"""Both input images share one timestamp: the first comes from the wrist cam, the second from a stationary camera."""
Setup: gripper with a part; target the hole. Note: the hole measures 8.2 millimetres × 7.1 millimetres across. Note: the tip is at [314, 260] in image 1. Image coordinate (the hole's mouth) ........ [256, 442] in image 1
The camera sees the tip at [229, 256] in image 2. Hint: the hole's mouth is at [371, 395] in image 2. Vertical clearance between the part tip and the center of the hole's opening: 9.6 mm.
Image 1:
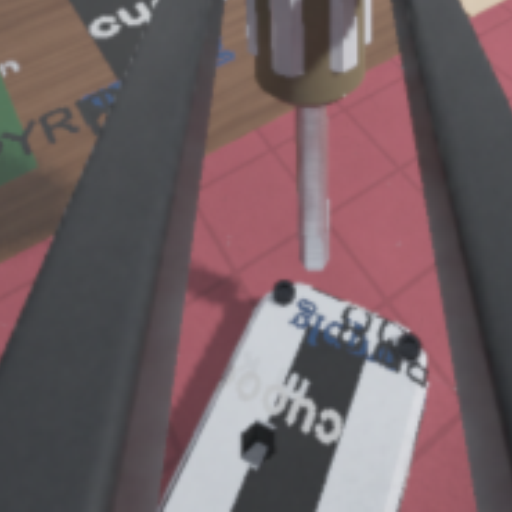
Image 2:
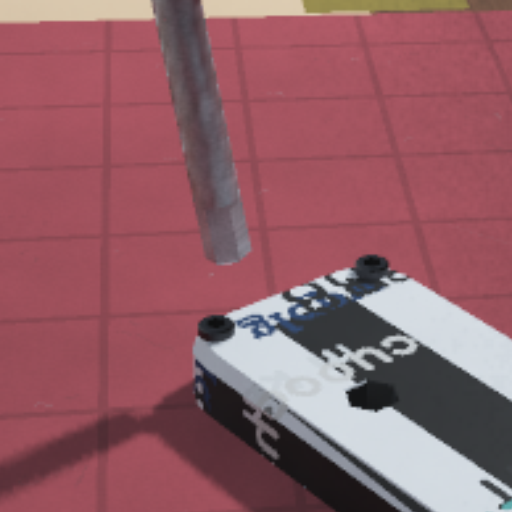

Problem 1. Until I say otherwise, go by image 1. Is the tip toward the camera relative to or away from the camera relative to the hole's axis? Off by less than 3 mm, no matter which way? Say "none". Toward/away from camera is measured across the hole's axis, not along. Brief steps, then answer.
Image 1: tip at [314, 260], hole at [256, 442]
Image 2: tip at [229, 256], hole at [371, 395]
Let g be the gap along the axis, d the offset away from image 1's camera, and s the offset to the right in image 1
s ≈ 14.1 mm
In image 1 it looks 30.7 mm out along the axis: 0.42 g + 0.9 d - 0.08 s = 30.7
In image 2 it looks 21.6 mm out along the axis: 0.84 g + 0.21 d + 0.51 s = 21.6
Solving: g = 9.4 mm, d = 31.0 mm
Answer: Away
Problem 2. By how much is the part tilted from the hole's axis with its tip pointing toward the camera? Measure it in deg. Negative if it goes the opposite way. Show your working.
Tip at [314, 260]
50 mm back along its center line: [309, 73]
If it were straight, that would be at [312, 104]
The difference has a component of 33.4 px away from the camera
At about 3.45 px/mm, that's 33.4 / 3.45 = 9.7 mm
Its top leans asin(9.7 / 50) = 11° that way, so its tip points toward the camera
Answer: +11
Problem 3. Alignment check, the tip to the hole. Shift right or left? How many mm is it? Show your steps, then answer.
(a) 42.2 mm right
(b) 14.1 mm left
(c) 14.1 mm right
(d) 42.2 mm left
Tip at [314, 260], hole at [256, 442]
Gap along the axis ≈ 9.6 mm
Pushed straight in, it lands at [314, 286]
Its miss has a component of 62.8 px right
Scale that way ≈ 4.46 px/mm
Offset = 62.8 / 4.46 = 14.1 mm
Answer: b
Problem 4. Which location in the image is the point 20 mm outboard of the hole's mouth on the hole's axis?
[252, 385]
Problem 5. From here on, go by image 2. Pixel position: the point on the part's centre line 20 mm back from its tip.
[205, 141]
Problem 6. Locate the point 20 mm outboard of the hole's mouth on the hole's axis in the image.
[374, 279]
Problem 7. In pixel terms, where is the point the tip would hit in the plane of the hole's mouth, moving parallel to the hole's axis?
[229, 308]
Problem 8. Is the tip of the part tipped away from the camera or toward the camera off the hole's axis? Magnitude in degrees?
Toward, 5 deg
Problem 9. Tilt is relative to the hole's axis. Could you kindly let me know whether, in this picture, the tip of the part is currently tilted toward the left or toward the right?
The tip is tilted toward the right.
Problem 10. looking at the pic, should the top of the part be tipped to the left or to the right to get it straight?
right
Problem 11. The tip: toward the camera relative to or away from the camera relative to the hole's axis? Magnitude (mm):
Away, 25.8 mm
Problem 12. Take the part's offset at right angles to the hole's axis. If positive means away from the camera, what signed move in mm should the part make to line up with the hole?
-25.8 mm
